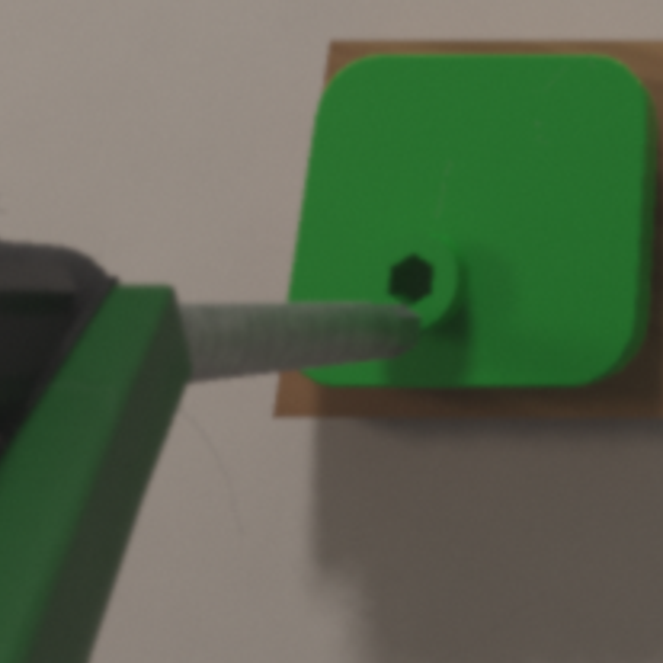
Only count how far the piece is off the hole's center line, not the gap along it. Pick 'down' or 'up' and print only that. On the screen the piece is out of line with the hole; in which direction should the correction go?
up
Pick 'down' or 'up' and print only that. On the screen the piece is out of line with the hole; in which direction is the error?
down
